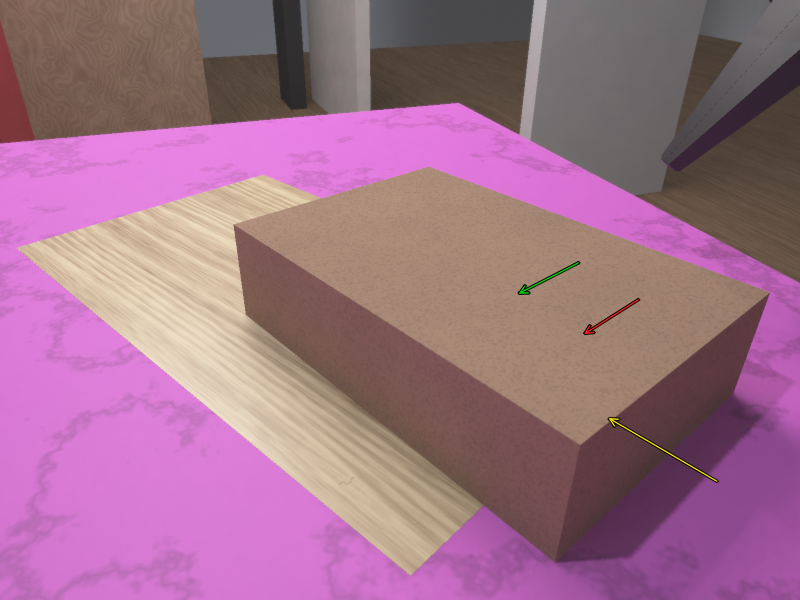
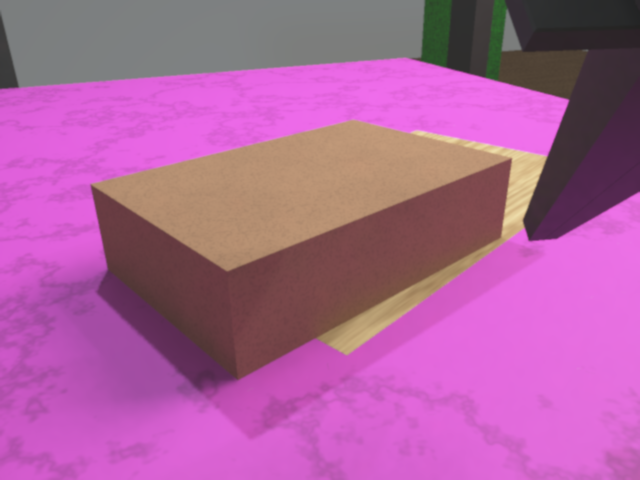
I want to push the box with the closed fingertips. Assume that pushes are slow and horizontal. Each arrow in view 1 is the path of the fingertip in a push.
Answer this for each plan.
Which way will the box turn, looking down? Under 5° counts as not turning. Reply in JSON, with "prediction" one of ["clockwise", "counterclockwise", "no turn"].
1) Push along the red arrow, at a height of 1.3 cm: {"prediction": "clockwise"}
